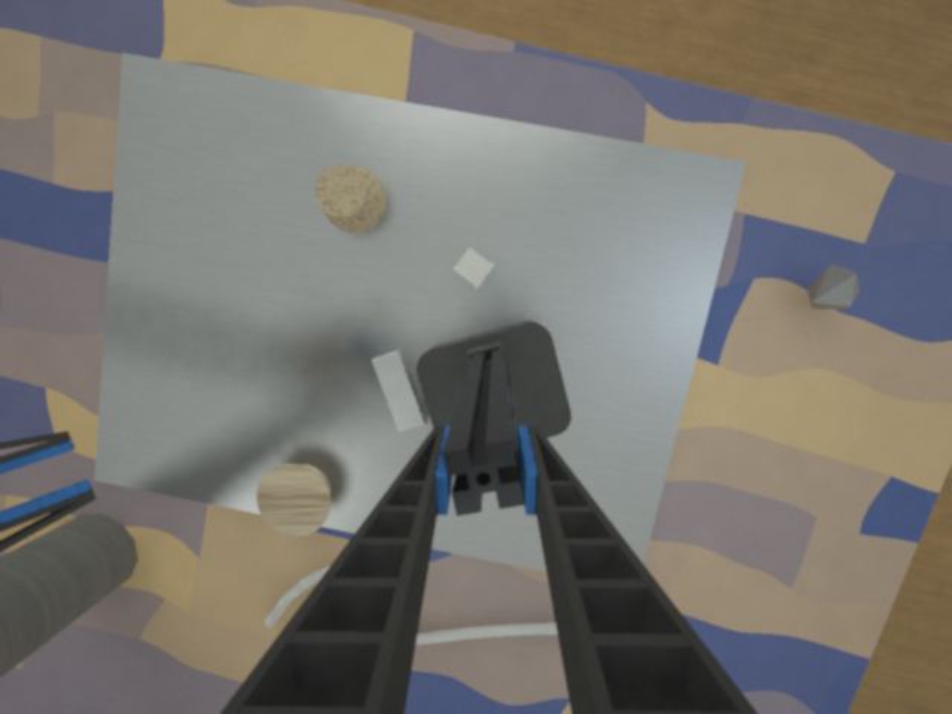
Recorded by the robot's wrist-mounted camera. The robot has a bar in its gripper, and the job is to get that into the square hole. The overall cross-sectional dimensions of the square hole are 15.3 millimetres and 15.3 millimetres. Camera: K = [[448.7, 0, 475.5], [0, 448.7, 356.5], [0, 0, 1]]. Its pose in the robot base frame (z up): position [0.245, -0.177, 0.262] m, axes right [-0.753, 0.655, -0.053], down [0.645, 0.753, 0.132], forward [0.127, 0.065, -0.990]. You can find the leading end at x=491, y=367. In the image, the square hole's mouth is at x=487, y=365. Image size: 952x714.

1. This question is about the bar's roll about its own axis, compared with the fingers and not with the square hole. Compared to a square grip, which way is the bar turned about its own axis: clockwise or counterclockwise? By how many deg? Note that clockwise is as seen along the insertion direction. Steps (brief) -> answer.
Across its leading end, its midline runs from x=475, y=370 to x=507, y=364
Square in the fingers, that would run from x=475, y=367 to x=507, y=367
So it's rolled about 11° counterclockwise
Answer: Counterclockwise, 11 degrees
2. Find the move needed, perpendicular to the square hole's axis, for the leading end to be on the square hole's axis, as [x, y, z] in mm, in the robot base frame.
[2.7, -0.1, 0.0]
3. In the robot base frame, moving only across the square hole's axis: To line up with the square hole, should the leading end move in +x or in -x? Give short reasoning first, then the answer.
Move right ≈ -2.1 mm, along [-0.75, 0.66, 0.00]
Move down in the image ≈ 1.7 mm, along [0.66, 0.75, 0.00]
x: -2.1 × -0.75 + 1.7 × 0.66 = 2.7 mm
Answer: +x
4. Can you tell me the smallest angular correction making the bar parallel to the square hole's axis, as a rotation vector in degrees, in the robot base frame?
[2, -2, 0]
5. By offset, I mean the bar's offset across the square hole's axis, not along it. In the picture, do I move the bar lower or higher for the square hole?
Move it lower in the picture.
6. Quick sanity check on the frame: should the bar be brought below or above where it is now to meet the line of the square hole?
Below
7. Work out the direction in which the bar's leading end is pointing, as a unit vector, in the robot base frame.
[-0.03, -0.04, -1.00]
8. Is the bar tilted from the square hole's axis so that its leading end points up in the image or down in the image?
Up
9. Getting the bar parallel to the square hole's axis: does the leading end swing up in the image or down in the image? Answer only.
Down
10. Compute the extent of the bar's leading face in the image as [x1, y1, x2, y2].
[472, 348, 510, 385]
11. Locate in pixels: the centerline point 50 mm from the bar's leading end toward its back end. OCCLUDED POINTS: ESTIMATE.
x=489, y=396
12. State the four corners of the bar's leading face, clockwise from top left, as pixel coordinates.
x=472, y=354, x=504, y=348, x=510, y=379, x=479, y=385
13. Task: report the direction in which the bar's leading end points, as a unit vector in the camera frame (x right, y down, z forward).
[0.05, -0.19, 0.98]
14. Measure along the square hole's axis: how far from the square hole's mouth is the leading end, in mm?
Unclear when looking along the axis: about 9 to 33 mm. A look from the side would help.
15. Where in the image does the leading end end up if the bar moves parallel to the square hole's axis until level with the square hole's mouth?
x=492, y=362
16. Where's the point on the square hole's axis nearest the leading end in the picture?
x=487, y=370
